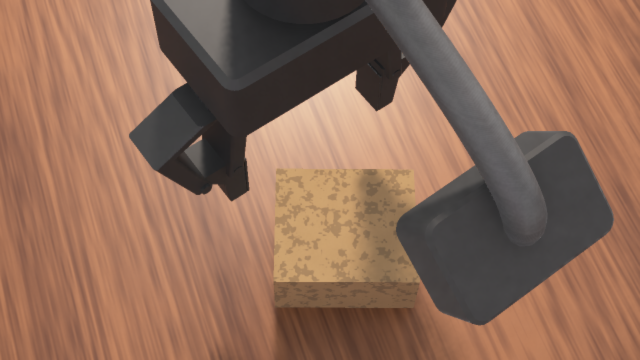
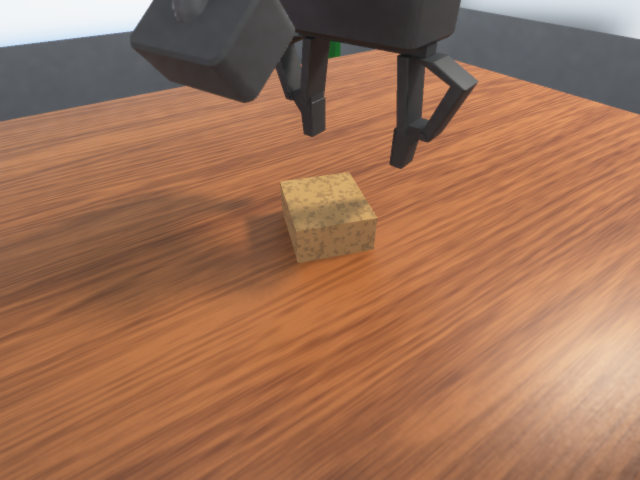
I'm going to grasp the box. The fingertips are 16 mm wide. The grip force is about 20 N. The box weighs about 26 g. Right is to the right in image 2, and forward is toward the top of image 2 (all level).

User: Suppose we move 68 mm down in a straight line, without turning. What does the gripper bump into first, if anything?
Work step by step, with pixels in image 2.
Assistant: Path of the gripper's tip: (354, 146) to (350, 219)
Height above the table: 58 mm to -10 mm
After 59 mm, a finger hits the table at (313, 200).
Answer: The table
